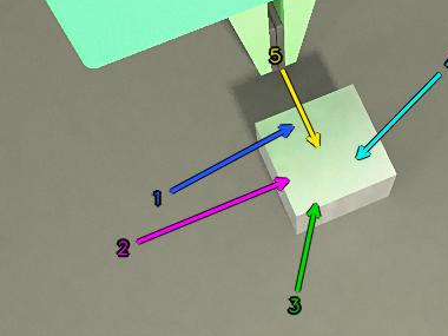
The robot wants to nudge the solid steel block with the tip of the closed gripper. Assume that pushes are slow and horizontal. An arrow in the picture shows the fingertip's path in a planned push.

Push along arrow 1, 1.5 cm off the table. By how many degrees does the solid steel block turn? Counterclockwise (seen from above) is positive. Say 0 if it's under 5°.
-29

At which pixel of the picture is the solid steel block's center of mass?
(324, 161)

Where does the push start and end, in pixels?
From (172, 191) to (291, 127)
